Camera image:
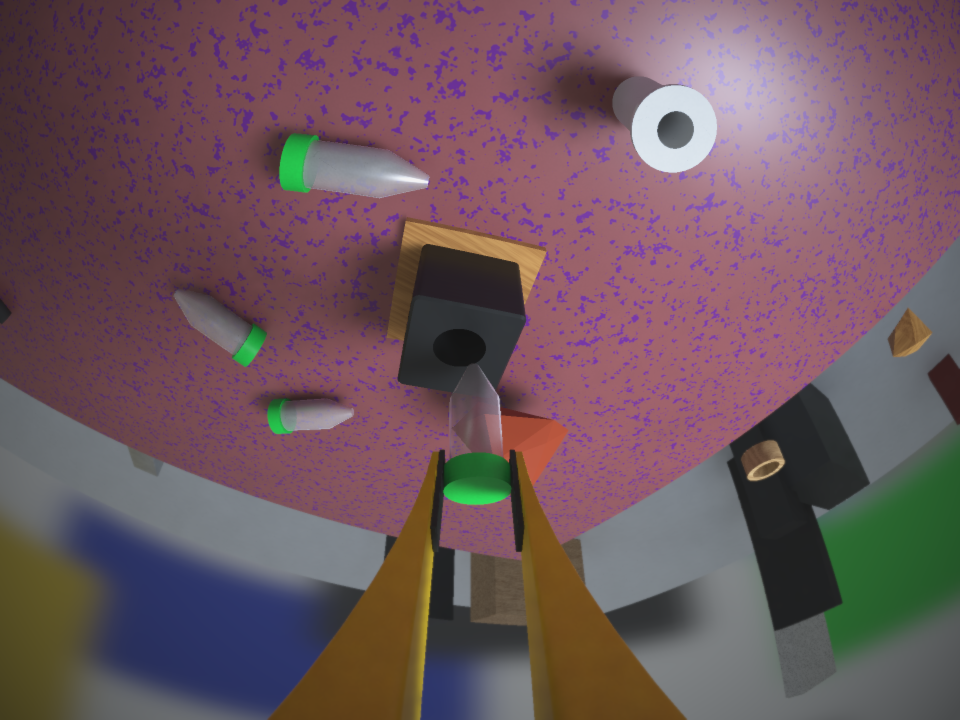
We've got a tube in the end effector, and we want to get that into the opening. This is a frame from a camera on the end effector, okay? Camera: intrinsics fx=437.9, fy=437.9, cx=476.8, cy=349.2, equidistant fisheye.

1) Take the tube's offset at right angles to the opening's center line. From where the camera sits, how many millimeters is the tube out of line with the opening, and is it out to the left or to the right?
5.4 mm, to the right
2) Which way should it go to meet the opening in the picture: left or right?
Left
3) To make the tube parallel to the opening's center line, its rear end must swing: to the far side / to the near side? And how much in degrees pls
Near side, 2°
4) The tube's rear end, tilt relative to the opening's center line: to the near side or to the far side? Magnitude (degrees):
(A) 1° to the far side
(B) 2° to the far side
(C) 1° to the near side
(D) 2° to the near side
B
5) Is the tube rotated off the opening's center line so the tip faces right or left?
Left
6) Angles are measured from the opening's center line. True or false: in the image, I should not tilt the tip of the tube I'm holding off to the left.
True
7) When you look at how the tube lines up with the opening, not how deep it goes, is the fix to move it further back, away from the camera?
No
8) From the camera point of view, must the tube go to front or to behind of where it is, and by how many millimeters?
To front, 5.9 mm
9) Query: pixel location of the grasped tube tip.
[473, 367]
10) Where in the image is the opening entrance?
[459, 348]
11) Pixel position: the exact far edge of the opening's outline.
[459, 366]
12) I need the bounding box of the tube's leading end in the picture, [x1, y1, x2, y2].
[467, 363, 479, 371]
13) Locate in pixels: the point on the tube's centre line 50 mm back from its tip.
[477, 489]
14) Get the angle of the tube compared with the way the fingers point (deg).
25°
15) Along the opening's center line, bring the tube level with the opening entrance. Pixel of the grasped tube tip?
[473, 359]
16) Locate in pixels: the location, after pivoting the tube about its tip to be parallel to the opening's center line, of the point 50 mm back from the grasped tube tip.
[472, 486]
